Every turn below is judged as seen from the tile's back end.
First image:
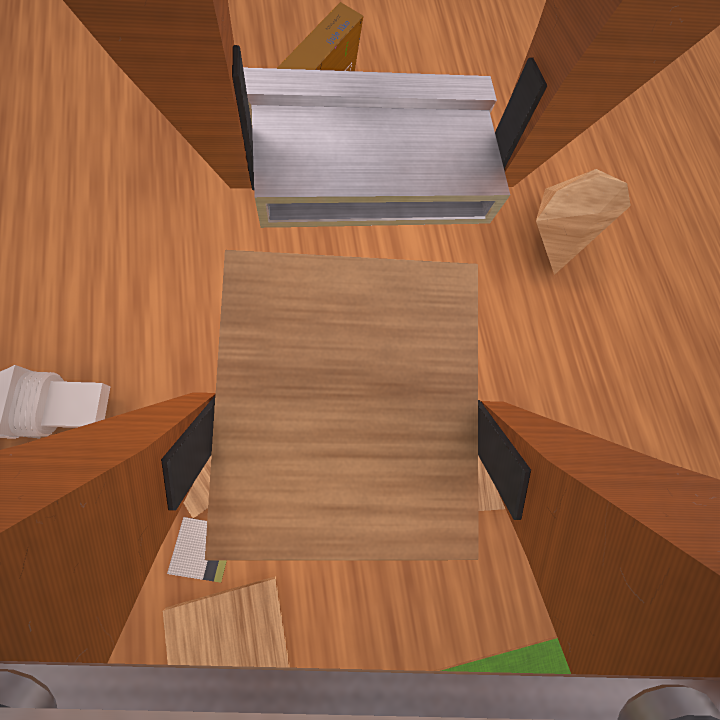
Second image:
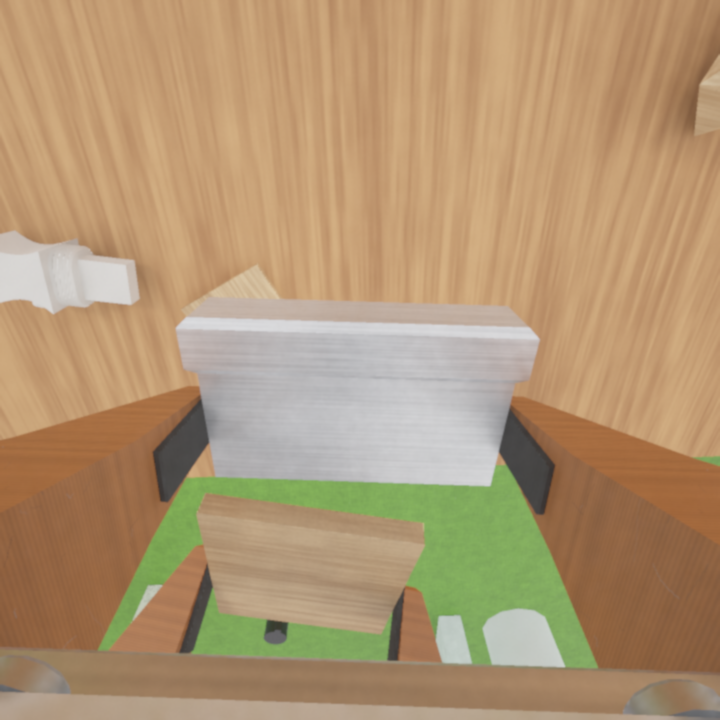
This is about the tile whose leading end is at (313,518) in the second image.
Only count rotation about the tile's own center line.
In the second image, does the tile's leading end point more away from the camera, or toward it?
Toward

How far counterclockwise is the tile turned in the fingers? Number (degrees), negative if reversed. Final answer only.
-4
